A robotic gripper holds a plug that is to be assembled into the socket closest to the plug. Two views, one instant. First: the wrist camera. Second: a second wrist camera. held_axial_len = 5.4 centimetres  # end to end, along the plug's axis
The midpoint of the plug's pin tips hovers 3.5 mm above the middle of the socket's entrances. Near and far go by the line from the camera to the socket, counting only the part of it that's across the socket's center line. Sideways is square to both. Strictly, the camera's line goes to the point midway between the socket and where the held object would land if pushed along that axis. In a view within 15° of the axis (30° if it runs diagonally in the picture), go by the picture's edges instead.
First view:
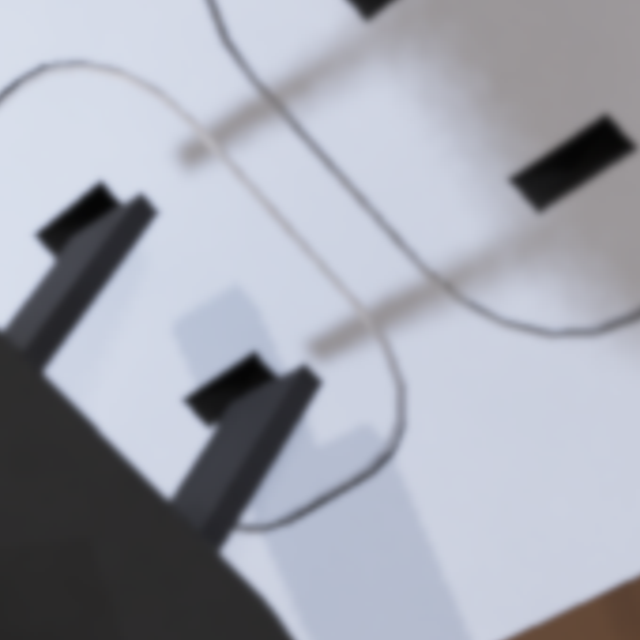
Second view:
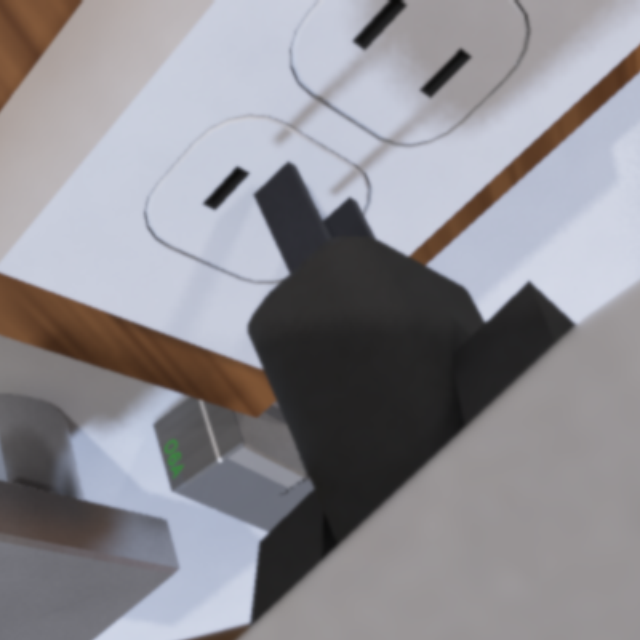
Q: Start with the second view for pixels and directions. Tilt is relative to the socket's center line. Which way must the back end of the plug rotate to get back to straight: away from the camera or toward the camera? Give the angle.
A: Toward the camera, 5.2°
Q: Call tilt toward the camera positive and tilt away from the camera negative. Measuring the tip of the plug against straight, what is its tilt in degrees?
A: +5.2°
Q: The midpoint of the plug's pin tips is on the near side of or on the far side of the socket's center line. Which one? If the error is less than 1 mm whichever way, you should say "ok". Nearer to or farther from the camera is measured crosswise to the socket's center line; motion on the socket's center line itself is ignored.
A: Near side
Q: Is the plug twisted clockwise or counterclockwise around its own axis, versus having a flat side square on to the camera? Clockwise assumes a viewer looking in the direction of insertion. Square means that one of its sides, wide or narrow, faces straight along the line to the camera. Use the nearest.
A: Counterclockwise
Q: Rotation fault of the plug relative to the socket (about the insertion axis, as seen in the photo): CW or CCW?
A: CW
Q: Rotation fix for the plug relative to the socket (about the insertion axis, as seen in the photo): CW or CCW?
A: CCW
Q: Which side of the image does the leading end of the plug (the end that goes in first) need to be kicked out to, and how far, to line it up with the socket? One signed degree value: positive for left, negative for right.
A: -2.7°
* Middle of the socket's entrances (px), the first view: [155, 306]
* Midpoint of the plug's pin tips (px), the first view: [199, 305]
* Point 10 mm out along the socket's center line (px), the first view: [63, 405]
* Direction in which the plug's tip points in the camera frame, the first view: [0.47, -0.58, 0.67]
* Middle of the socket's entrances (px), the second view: [261, 207]
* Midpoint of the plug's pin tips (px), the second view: [305, 195]
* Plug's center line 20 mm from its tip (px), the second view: [363, 315]
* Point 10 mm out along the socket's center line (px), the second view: [282, 261]
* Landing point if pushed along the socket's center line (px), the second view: [297, 177]
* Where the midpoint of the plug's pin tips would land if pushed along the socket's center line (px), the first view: [230, 271]
